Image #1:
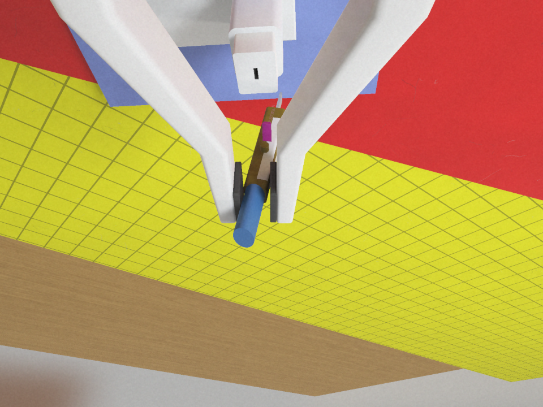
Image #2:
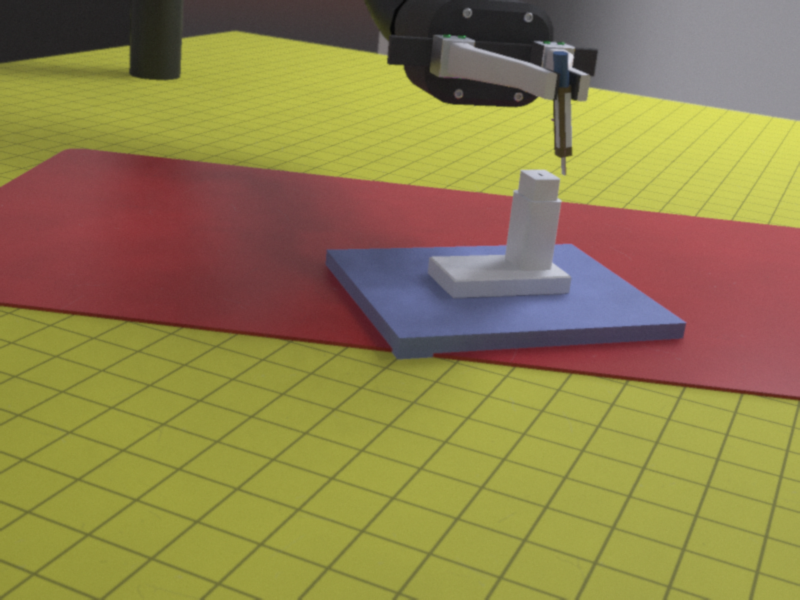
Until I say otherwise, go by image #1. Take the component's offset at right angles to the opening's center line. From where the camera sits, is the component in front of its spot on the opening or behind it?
behind

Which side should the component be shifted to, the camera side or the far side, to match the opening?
The camera side, 7.5 mm.

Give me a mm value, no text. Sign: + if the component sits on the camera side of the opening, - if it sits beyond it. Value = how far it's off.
-7.5

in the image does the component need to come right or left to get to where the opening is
left

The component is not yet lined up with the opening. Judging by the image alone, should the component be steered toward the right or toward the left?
Toward the left

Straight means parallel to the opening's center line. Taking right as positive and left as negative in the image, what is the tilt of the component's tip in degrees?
11°

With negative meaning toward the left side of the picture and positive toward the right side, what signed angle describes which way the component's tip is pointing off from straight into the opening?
+11°
